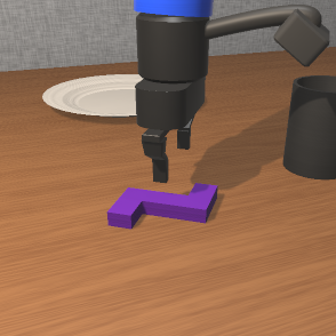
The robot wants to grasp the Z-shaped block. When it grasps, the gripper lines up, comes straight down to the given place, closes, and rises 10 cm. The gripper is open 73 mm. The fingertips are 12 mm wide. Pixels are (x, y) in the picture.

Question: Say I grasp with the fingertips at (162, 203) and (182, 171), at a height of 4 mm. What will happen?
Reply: A finger hits the Z-shaped block on the way in.
